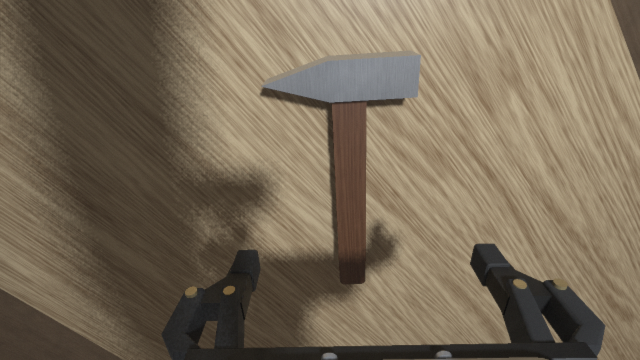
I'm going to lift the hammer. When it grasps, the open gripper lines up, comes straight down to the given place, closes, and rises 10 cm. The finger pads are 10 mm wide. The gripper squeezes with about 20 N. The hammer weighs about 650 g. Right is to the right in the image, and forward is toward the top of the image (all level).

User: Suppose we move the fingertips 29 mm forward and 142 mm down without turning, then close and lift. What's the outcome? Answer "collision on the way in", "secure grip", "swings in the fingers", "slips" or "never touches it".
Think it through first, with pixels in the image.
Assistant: Open fingertips: (287, 114) and (408, 109)
Their height above the table: 7 mm
Way in: clear.
The fingers overlap it by 15 mm from their tips.
Width at the pads: 25 mm
Once gripped, the pads press on it head-on.
Weight: about 650 g
Center of mass: (352, 91), 18 mm horizontally from the middle of where it's gripped
The pads can hold that.
Answer: secure grip
